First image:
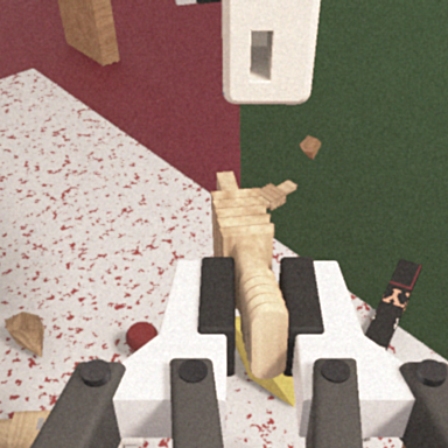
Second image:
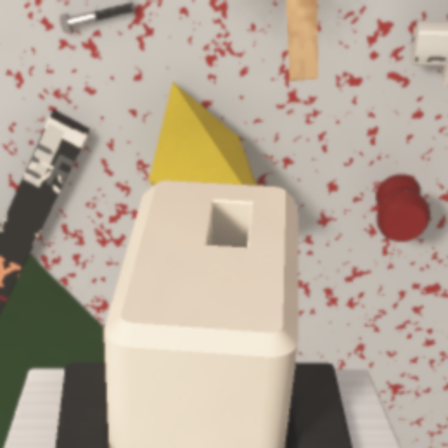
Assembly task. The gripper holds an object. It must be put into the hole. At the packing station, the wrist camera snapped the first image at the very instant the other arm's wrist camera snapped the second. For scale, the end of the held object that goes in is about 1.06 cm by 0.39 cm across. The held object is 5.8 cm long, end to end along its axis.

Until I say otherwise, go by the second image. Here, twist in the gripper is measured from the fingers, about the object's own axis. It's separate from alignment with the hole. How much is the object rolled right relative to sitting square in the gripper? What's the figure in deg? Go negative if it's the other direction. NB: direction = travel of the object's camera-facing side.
+1.2
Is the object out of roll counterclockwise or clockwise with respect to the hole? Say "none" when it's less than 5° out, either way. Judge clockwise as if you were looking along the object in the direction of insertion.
none
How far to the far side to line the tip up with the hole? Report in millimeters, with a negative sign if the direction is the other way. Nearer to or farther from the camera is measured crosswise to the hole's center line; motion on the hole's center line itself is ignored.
-29.6
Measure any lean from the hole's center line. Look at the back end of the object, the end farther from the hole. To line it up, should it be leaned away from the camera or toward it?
Away
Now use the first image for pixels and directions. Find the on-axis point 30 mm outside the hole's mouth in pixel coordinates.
(266, 128)
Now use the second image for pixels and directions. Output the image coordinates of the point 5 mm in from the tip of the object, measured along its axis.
(302, 26)
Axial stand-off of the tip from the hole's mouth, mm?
10.0 mm
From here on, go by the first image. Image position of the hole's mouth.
(260, 57)
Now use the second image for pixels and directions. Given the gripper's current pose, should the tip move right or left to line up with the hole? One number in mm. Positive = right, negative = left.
-7.8
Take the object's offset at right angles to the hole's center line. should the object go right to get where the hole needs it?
no
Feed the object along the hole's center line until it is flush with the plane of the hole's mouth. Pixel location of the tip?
(296, 131)
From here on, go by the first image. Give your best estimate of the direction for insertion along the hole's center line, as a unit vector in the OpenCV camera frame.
[-0.01, -0.73, 0.69]
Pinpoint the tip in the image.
(224, 190)
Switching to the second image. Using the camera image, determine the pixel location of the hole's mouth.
(229, 222)
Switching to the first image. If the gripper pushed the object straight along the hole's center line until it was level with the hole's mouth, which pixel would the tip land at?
(225, 167)
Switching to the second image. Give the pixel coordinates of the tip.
(303, 61)
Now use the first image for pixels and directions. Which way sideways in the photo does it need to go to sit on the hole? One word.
right
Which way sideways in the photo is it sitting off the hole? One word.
left
